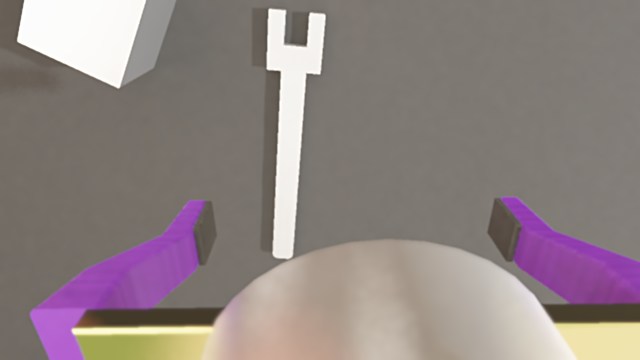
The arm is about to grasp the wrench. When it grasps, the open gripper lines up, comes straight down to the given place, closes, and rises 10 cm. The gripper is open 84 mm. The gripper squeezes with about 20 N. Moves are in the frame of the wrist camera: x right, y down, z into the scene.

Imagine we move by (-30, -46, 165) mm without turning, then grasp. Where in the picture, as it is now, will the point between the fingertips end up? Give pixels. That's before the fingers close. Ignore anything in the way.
(291, 131)

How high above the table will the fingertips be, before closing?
4 mm

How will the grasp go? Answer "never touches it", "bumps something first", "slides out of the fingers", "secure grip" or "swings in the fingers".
secure grip

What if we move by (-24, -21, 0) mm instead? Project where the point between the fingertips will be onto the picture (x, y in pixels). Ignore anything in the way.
(275, 149)

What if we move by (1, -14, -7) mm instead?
(357, 170)

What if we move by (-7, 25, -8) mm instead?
(329, 308)

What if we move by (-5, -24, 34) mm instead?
(331, 147)

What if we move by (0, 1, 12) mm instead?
(349, 216)

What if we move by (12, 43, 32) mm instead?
(377, 321)

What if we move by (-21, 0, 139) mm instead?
(303, 197)

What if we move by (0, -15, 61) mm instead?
(341, 171)
